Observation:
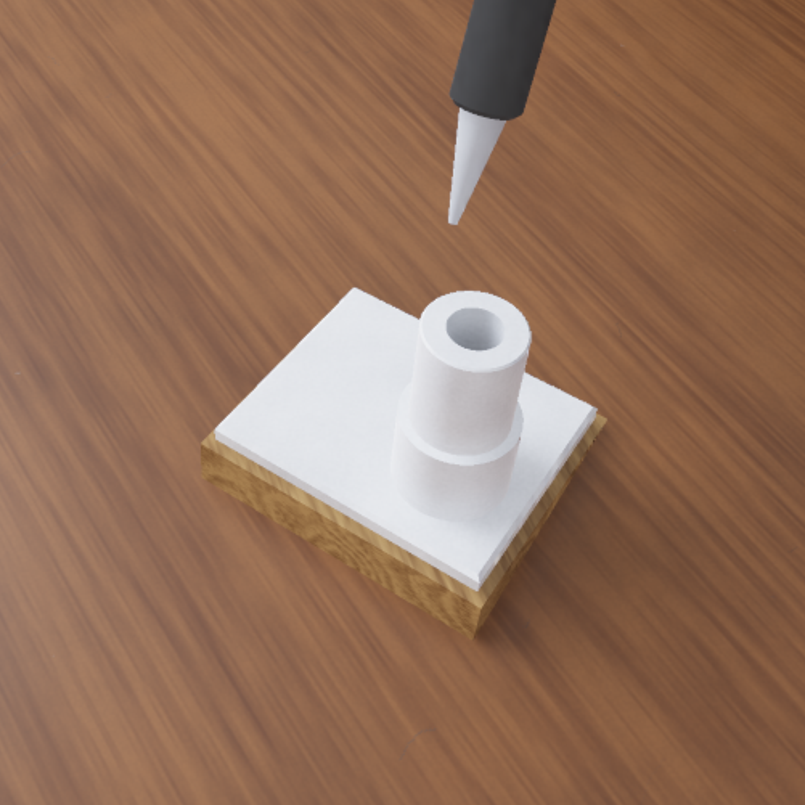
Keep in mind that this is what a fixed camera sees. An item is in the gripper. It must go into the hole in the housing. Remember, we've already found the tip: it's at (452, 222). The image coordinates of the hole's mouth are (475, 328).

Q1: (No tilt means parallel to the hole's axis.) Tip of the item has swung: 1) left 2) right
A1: 1

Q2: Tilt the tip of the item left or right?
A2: Right

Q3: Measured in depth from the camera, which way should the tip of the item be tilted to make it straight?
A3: Away from the camera

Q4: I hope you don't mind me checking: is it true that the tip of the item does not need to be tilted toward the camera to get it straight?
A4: Yes

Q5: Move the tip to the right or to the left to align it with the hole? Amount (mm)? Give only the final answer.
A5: Right, 6.8 mm

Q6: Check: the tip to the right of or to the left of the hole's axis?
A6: Left

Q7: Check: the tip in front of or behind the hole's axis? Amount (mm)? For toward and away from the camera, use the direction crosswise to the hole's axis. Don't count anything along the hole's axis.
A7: Behind, 19.0 mm

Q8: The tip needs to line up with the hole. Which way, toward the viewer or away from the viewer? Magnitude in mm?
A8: Toward, 19.0 mm

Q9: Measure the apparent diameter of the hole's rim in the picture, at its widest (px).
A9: 60 px

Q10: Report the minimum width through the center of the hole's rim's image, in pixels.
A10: 43 px

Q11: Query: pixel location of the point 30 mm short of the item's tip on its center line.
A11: (497, 61)

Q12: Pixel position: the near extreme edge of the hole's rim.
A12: (472, 350)

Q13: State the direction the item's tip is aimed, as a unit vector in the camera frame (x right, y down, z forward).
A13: [-0.22, 0.89, 0.41]

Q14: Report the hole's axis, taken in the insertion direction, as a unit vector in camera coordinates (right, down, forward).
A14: [-0.05, 0.72, 0.69]

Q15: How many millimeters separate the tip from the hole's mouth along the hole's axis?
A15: 6.4 mm

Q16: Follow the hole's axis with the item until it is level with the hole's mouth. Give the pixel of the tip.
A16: (448, 249)

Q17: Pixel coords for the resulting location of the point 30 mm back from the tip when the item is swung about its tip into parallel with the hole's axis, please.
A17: (473, 82)
